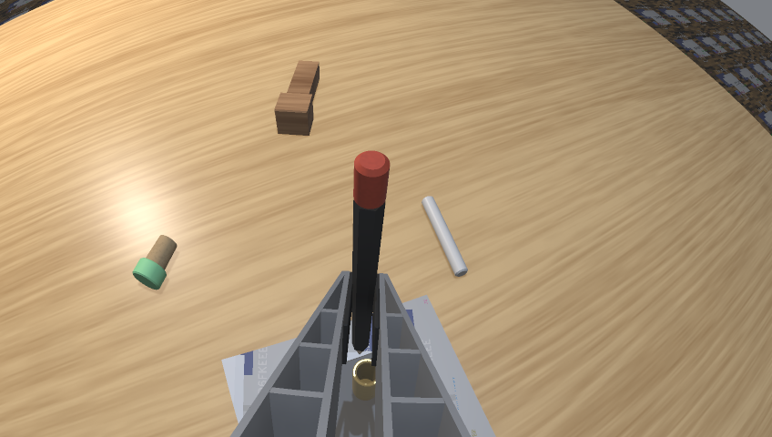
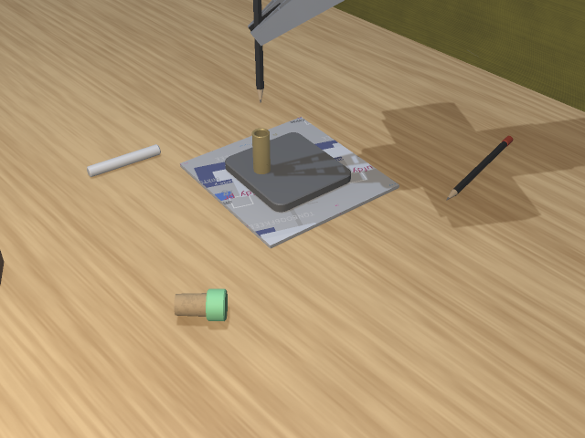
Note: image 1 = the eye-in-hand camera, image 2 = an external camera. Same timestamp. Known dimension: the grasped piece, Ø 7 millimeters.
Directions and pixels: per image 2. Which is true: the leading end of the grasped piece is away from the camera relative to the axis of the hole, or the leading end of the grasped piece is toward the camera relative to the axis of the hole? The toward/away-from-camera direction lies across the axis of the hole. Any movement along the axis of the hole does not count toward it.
toward
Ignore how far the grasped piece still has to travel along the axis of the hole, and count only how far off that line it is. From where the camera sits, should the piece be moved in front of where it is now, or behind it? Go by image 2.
behind
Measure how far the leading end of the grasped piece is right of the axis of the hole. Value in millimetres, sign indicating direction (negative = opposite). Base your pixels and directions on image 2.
1
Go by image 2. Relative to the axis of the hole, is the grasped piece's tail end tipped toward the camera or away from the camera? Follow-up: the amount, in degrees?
0.0°
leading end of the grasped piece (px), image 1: x=359, y=353
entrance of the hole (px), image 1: x=367, y=372
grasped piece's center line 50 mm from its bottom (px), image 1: x=362, y=309
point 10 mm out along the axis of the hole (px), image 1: x=368, y=367
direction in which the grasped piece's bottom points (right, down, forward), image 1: [-0.07, 0.58, 0.81]
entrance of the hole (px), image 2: x=260, y=132
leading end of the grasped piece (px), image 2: x=260, y=102
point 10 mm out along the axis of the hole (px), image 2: x=260, y=122
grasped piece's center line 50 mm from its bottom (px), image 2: x=258, y=45
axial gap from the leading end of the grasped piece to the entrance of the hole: 31 mm
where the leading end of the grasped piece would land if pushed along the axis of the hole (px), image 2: x=261, y=135
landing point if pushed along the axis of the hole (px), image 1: x=358, y=371
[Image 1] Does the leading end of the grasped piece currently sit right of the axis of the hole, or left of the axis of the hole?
left
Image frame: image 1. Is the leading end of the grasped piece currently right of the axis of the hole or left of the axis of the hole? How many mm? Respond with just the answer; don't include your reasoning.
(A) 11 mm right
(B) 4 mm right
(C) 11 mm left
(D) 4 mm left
D
